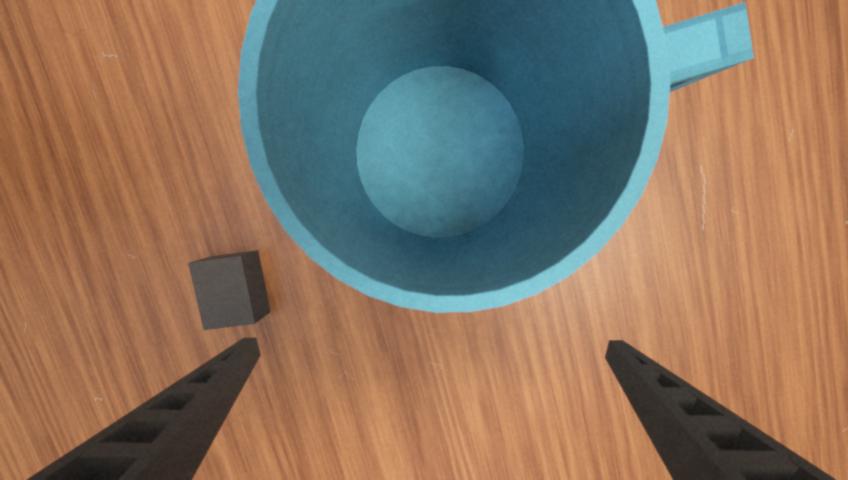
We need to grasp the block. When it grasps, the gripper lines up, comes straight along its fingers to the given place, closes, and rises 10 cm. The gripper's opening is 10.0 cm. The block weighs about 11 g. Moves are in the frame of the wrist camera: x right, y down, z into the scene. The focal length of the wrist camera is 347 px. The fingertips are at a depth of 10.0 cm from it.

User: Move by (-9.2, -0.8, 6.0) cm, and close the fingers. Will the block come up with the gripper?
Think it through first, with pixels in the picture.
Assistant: Open fingertips: (122, 288) and (336, 289)
Their height above the table: 1.0 cm
Way in: clear.
The fingers overlap it by 0.7 cm from their tips.
Width at the pads: 2.4 cm
Once gripped, the pads press on it about 5° from head-on.
Weight: about 11 g
Center of mass: (231, 288)
The pads can hold that.
Answer: Yes

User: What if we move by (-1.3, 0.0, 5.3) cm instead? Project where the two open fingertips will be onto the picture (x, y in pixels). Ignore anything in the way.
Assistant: (285, 309) and (512, 310)

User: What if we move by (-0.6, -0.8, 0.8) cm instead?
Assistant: (251, 312) and (573, 313)

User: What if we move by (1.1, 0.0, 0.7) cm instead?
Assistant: (304, 339) and (630, 341)

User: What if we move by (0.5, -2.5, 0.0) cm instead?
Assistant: (276, 259) and (625, 260)
